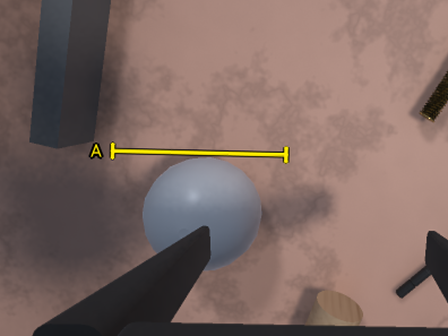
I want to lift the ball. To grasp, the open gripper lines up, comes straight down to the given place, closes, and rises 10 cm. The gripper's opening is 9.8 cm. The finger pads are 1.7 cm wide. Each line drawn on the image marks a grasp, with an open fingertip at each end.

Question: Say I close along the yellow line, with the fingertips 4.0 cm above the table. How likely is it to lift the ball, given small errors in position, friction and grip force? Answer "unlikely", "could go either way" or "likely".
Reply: unlikely
